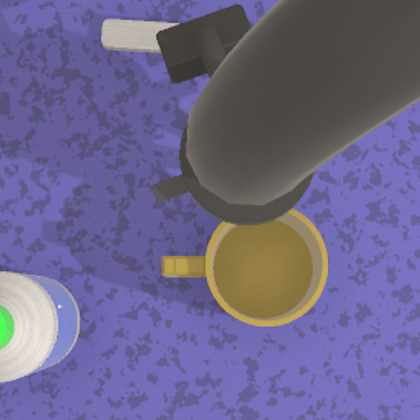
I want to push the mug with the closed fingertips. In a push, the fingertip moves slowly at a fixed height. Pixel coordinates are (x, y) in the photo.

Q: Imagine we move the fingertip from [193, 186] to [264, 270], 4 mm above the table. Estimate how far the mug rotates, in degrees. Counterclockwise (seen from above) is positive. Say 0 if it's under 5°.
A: -27
